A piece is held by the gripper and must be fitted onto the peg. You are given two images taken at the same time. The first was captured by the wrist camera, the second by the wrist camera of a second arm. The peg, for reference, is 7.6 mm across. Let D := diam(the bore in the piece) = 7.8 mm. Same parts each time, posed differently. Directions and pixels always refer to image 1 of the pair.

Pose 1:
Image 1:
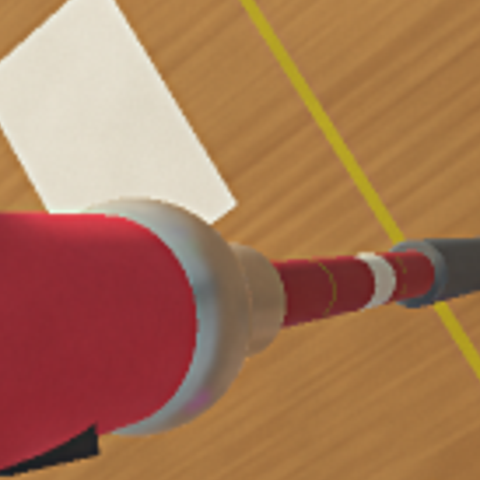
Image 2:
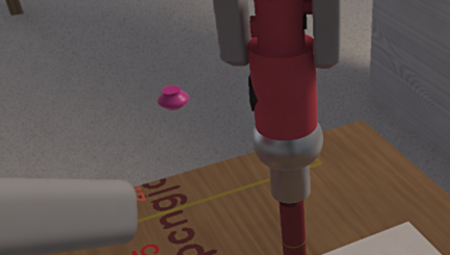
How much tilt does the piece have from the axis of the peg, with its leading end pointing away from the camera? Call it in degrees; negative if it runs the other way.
0

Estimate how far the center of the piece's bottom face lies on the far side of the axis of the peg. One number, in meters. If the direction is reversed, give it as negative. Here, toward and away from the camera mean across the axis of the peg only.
0.000

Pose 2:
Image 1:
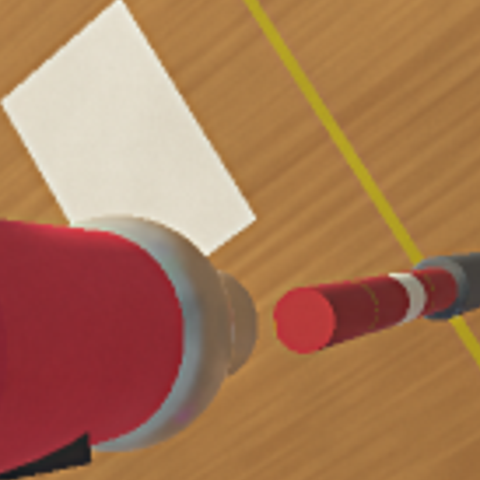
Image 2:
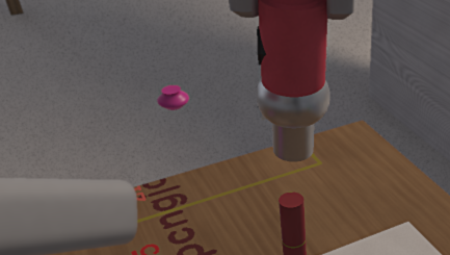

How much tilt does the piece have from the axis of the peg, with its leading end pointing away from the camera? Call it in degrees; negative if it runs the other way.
4

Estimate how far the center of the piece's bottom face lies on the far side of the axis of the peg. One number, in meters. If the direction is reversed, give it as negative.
0.005
